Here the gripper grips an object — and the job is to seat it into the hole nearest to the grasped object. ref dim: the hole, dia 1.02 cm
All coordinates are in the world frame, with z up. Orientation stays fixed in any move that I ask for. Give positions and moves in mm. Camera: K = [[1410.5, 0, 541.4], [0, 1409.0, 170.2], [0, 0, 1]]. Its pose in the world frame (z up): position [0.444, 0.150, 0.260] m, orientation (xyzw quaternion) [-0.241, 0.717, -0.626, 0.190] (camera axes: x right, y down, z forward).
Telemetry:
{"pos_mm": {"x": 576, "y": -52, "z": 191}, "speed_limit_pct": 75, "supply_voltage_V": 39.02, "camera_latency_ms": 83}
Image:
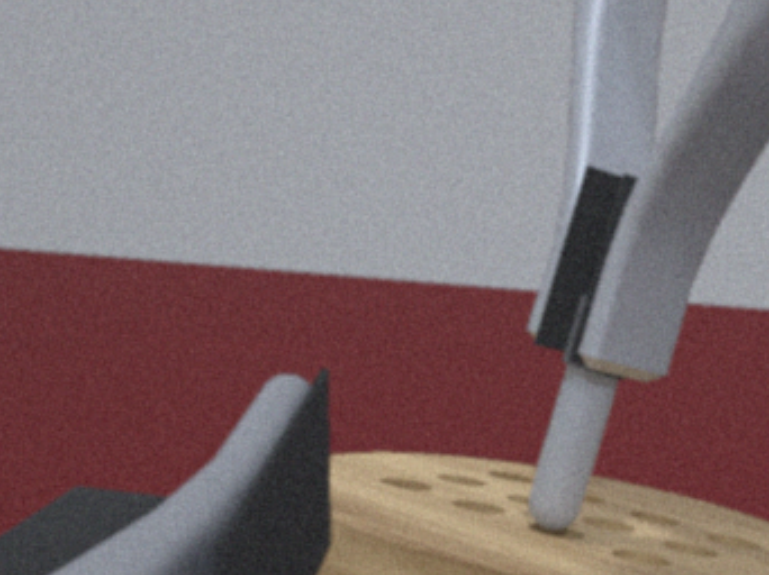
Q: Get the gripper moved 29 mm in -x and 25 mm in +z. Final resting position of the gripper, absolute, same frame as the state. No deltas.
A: {"x": 547, "y": -52, "z": 216}
